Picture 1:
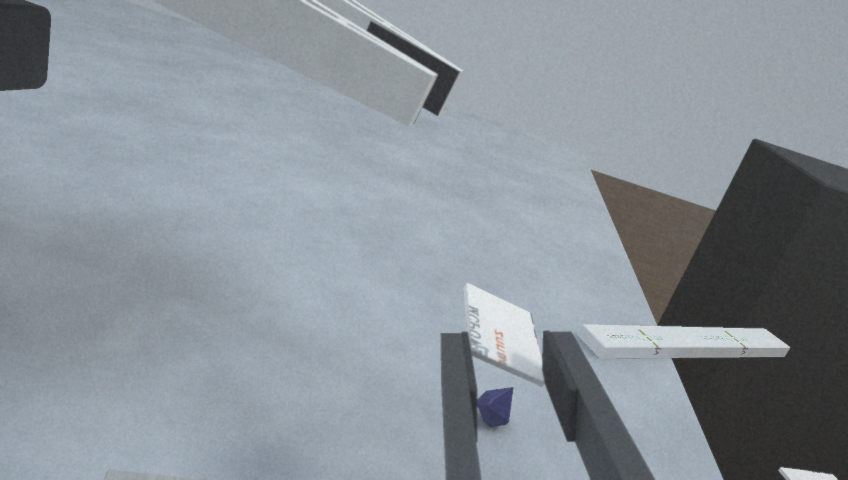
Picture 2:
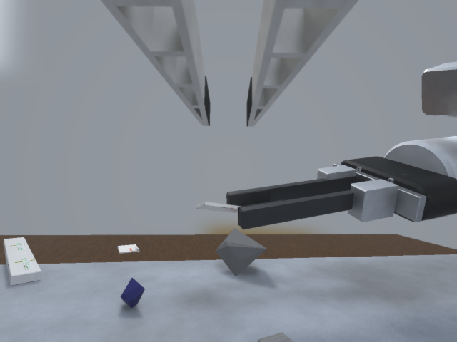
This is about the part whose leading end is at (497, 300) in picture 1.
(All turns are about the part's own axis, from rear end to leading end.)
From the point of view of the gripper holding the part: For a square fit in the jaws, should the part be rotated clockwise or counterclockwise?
Counterclockwise

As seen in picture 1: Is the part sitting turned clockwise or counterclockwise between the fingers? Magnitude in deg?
30° clockwise

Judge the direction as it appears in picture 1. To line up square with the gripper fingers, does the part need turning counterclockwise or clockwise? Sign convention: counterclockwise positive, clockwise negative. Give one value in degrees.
30

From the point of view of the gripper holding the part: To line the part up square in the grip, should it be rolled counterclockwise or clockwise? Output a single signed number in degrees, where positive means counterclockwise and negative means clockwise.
30
